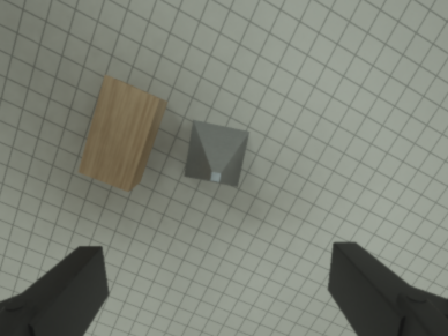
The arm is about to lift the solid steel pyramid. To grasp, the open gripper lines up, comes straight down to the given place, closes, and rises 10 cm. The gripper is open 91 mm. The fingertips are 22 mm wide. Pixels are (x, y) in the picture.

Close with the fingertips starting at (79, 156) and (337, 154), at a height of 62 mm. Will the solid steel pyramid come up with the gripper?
Yes.
